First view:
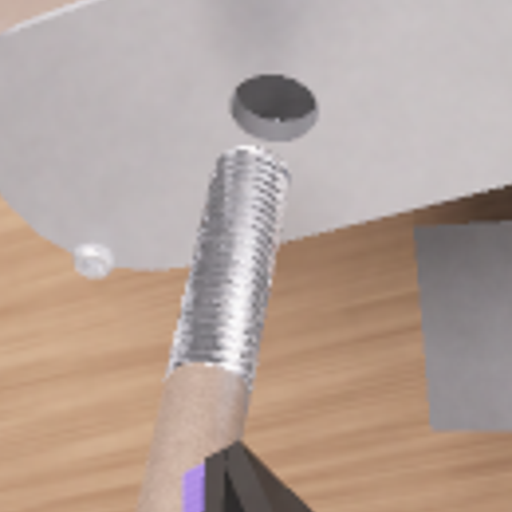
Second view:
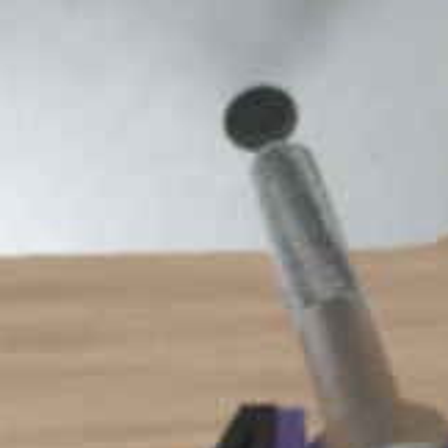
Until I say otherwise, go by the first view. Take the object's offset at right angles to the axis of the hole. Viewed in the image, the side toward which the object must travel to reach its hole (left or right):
Right

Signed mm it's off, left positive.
0.9 mm
